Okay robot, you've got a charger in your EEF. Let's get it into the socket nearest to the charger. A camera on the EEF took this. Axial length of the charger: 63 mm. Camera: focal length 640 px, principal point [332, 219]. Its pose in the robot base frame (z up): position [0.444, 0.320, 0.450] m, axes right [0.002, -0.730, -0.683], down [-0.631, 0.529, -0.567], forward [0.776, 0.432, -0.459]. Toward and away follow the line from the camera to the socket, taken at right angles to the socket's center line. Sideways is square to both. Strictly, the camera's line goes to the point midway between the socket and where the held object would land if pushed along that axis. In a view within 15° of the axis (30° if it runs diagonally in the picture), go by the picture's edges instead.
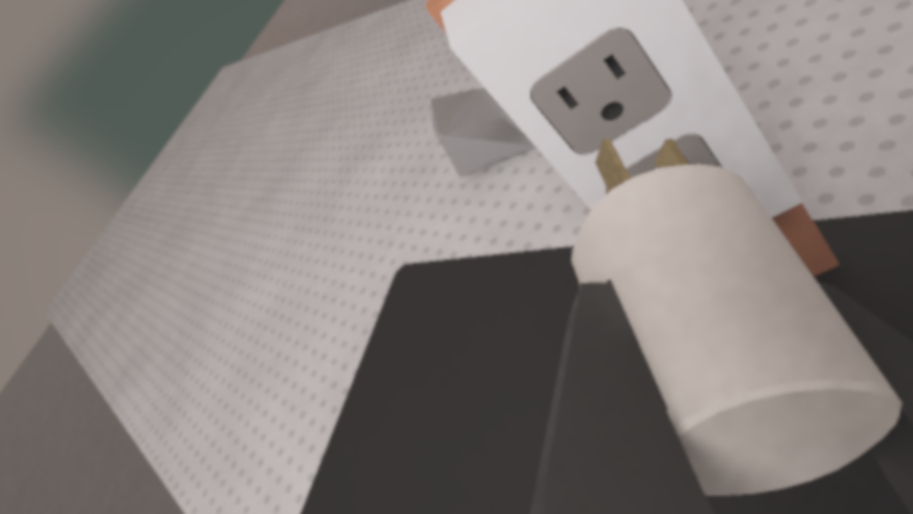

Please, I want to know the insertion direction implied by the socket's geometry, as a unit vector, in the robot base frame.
[1.00, -0.03, 0.00]
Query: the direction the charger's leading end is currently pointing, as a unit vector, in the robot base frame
[0.99, -0.06, 0.08]
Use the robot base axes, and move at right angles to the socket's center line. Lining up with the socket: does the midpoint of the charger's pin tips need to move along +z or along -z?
-z
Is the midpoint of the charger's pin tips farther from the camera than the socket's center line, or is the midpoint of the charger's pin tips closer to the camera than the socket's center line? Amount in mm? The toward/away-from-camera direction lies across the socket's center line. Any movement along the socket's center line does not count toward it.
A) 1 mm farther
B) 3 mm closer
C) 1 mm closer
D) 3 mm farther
B
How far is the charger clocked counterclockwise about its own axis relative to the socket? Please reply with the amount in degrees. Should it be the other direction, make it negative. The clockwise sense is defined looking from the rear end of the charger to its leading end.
-43
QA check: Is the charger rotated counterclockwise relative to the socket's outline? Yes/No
No
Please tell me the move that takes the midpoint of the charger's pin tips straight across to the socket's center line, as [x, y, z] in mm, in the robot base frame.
[-0.1, -3.1, -3.0]
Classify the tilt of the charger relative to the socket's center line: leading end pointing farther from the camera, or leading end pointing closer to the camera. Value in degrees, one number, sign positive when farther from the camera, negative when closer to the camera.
-5
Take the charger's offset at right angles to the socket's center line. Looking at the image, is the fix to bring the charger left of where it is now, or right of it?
The fix is to bring it right.
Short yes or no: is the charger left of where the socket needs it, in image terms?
Yes
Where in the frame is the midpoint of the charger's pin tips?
[624, 168]
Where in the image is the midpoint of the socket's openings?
[600, 96]
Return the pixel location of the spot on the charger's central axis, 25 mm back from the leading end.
[669, 255]
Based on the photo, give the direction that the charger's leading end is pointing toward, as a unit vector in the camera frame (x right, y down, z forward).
[-0.01, -0.71, 0.71]
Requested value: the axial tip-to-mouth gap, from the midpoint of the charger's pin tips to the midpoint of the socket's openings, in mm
31
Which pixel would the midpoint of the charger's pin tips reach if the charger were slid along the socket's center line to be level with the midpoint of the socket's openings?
[583, 95]
